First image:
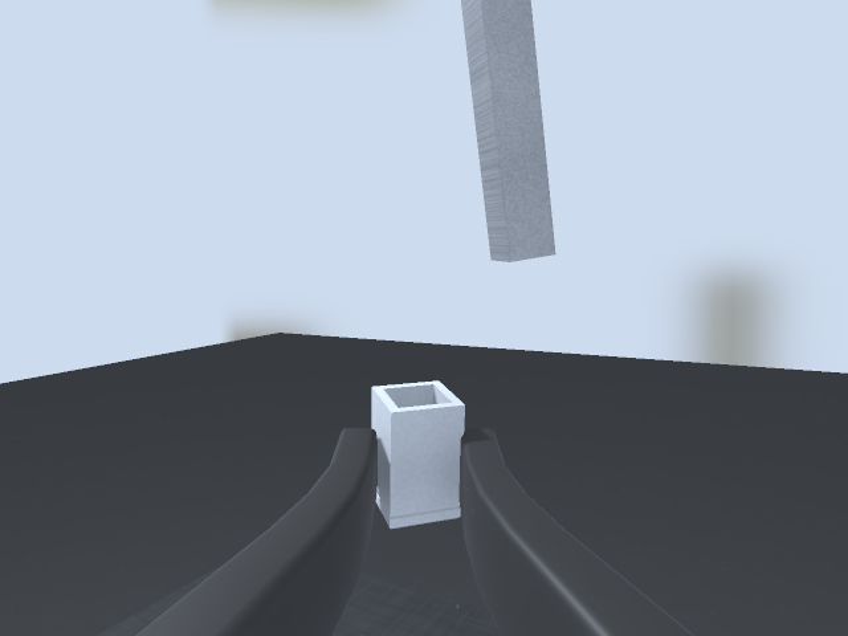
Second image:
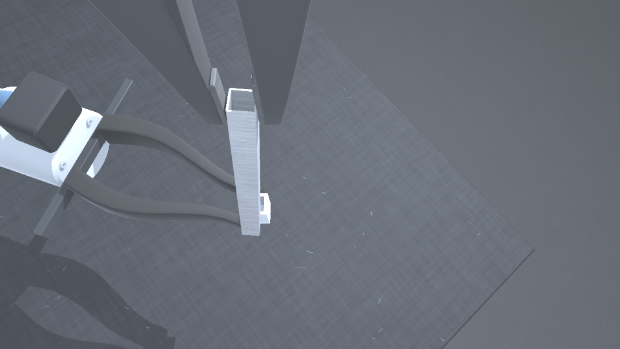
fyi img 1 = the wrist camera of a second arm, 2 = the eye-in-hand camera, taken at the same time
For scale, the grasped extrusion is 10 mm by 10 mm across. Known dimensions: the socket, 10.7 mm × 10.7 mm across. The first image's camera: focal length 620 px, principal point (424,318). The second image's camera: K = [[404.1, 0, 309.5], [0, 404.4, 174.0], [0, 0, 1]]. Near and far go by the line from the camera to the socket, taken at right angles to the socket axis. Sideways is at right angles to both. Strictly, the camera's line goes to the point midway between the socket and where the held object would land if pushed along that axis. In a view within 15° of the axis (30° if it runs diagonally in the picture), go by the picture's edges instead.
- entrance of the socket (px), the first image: (416,395)
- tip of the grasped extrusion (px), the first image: (522,257)
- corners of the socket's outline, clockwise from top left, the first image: (383,388), (433,384), (452,402), (398,407)
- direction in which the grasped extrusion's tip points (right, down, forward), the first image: [0.13, 0.98, 0.17]
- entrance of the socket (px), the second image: (256,203)
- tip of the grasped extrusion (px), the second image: (251,227)
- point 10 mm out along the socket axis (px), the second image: (254,199)
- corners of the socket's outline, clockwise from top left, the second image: (248,196), (264,196), (263,211), (247,211)
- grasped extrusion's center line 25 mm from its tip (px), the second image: (250,209)
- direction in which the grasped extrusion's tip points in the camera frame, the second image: [-0.10, 0.48, 0.87]
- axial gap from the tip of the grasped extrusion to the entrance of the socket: 26.5 mm
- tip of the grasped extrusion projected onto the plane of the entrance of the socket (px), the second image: (257,237)
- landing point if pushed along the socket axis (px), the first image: (514,383)
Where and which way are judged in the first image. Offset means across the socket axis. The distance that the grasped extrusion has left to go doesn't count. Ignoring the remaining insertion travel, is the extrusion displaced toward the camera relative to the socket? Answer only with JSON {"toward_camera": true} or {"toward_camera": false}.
{"toward_camera": false}
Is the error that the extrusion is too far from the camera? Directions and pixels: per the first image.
Yes
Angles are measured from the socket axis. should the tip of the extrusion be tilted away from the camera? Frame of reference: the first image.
yes
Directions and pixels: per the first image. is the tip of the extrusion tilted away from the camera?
no
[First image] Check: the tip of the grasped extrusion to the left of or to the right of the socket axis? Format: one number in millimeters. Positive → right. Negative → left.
19.7
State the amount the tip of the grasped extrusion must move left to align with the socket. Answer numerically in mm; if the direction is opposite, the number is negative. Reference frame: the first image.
19.7
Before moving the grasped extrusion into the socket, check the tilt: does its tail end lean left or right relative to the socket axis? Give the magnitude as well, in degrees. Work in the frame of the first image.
9° left
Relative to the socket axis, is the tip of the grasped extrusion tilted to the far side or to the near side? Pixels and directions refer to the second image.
near side
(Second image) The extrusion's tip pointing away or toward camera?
toward
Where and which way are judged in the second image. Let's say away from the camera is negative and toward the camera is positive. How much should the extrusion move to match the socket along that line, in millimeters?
-20.5 mm
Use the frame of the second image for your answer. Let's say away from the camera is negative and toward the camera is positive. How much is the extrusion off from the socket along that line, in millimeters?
+20.5 mm
